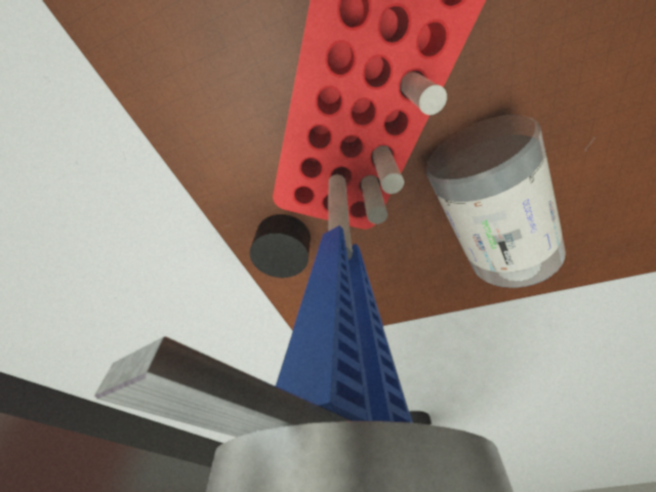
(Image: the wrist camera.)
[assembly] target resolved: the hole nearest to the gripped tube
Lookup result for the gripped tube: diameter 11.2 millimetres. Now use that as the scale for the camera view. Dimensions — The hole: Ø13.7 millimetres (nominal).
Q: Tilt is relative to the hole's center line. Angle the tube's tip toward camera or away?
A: away
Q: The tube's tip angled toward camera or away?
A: toward
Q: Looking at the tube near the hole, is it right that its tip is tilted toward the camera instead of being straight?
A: Yes
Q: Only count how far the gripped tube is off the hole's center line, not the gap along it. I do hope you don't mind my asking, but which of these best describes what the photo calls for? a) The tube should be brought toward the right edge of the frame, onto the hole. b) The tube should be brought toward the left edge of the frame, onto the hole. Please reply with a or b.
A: a
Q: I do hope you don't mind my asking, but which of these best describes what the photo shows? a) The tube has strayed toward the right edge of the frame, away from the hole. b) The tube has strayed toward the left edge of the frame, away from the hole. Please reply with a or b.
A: b
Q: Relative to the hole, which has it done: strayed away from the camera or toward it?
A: away
